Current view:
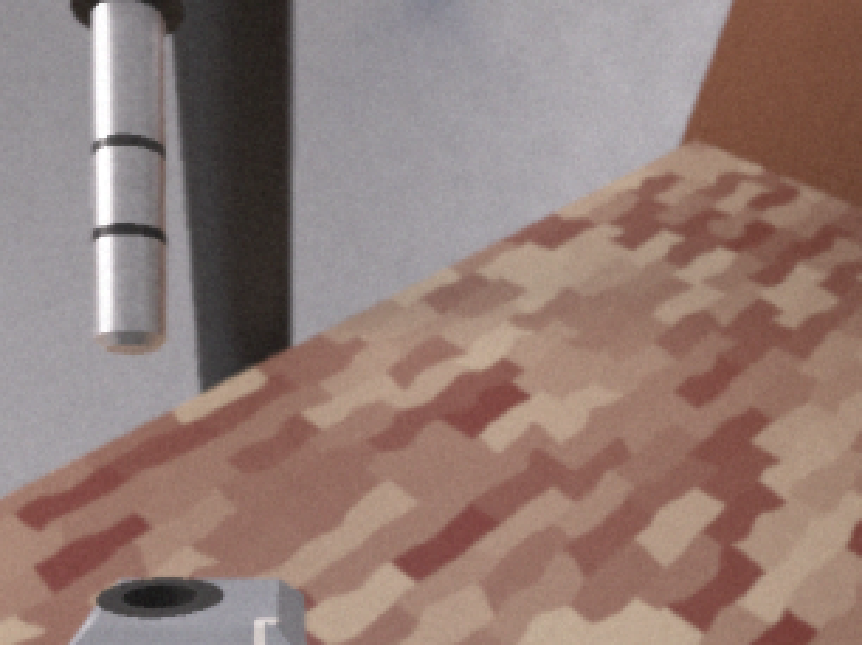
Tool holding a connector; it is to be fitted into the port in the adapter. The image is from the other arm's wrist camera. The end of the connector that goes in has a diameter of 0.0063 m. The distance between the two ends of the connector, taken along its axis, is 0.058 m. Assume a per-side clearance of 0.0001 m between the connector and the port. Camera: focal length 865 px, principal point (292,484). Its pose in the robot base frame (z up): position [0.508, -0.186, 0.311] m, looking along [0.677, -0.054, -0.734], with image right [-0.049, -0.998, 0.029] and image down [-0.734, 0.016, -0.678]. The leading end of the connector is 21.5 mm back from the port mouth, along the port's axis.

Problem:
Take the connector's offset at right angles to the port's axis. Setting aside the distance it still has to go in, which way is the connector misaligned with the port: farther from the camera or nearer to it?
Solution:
Farther

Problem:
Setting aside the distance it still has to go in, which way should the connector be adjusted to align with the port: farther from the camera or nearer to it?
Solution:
Nearer

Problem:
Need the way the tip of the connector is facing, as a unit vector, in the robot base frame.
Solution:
[-0.76, 0.00, -0.65]

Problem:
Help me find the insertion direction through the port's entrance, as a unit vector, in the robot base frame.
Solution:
[-0.60, 0.01, -0.80]

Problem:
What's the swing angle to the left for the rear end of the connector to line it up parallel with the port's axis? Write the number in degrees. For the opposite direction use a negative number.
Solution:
1

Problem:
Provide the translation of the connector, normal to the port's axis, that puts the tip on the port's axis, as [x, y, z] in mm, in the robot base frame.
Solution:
[-1.8, -2.1, 1.3]

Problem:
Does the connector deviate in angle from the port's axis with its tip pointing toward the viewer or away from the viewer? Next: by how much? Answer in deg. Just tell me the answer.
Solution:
13° toward

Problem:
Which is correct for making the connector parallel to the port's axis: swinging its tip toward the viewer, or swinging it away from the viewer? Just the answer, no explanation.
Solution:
Away

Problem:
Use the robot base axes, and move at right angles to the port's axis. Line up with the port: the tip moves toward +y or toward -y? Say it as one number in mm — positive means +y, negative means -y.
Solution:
-2

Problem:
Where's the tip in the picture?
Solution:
(130,349)

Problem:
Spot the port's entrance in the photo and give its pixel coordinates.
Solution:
(160,596)

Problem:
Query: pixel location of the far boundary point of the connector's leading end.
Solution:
(131,354)

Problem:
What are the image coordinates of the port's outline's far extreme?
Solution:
(159,585)

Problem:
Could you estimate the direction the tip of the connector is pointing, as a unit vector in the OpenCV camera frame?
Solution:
[0.02, 1.00, -0.04]

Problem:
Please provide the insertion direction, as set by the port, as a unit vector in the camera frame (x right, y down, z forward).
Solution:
[0.00, 0.98, 0.19]

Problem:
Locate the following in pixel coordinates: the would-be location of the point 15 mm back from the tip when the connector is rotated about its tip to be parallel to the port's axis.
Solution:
(124,167)

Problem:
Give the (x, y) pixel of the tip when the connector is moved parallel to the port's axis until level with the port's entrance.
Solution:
(139,589)
